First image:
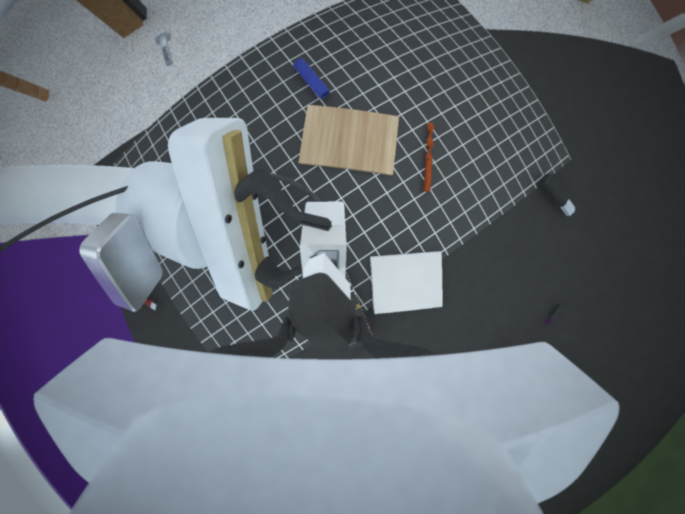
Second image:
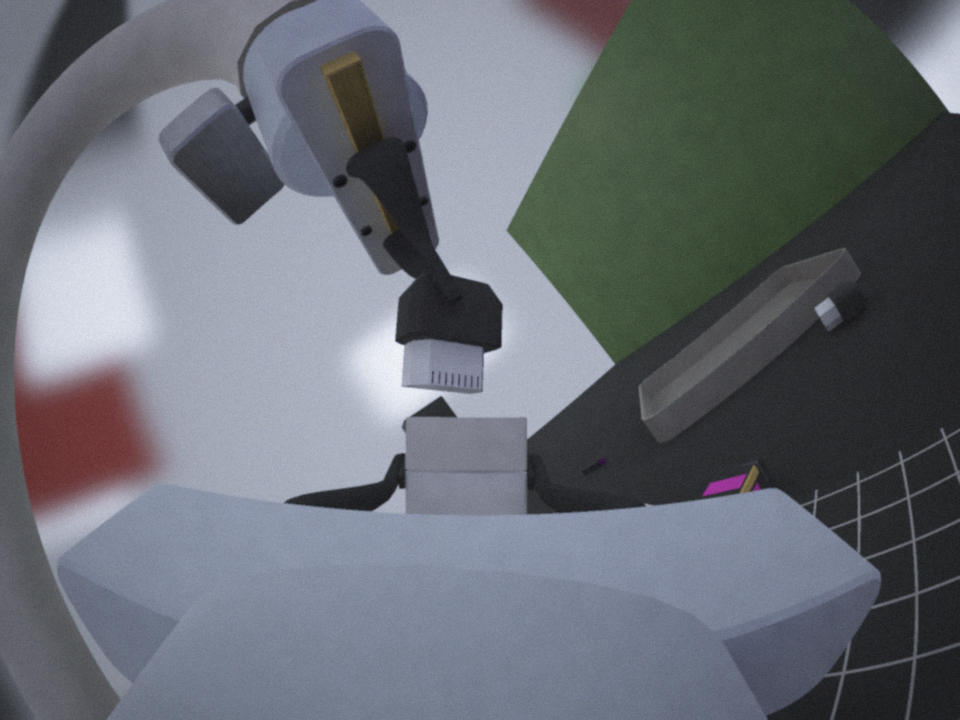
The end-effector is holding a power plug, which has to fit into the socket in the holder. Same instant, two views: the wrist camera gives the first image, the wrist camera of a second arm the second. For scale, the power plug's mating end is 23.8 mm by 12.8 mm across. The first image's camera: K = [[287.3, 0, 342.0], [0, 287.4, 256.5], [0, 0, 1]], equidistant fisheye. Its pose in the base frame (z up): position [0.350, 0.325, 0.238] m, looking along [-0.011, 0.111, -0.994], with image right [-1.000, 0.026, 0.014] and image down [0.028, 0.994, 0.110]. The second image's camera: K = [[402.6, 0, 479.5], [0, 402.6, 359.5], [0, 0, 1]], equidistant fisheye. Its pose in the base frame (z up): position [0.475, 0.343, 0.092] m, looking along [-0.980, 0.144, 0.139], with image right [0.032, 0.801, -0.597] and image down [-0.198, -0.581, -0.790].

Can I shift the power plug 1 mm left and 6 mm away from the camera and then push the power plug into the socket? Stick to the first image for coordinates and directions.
No. Tilt the power plug's rear end 2° towards the camera, pivoting on its leading end. Turn it 30° clockwise, as seen from its rear end. Then make that move, and guide it straight in.
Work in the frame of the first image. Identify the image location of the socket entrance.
(323, 269)
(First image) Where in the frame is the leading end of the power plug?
(325, 273)
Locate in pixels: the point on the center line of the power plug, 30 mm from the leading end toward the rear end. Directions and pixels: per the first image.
(323, 330)
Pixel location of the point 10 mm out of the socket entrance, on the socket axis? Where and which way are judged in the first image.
(323, 284)
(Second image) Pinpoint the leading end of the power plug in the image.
(445, 389)
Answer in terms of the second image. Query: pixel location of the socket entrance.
(467, 419)
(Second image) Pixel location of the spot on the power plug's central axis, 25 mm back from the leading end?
(450, 308)
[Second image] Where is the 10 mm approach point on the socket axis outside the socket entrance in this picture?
(467, 385)
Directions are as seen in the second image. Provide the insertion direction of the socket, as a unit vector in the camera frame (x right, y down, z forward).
[0.00, 0.98, -0.20]
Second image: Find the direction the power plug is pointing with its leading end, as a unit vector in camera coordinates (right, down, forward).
[-0.04, 0.98, -0.18]
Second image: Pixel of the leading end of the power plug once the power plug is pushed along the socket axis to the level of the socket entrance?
(445, 419)
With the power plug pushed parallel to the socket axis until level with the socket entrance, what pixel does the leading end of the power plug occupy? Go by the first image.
(326, 260)
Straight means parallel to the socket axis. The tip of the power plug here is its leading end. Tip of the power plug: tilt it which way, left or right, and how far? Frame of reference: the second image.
2° to the right
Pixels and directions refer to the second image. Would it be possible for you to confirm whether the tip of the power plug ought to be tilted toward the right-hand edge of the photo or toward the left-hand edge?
It ought to be tilted toward the right-hand edge.
